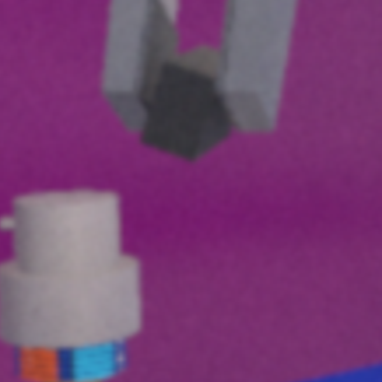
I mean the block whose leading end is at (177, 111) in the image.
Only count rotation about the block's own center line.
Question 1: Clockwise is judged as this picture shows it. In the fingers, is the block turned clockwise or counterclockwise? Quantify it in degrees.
20° clockwise
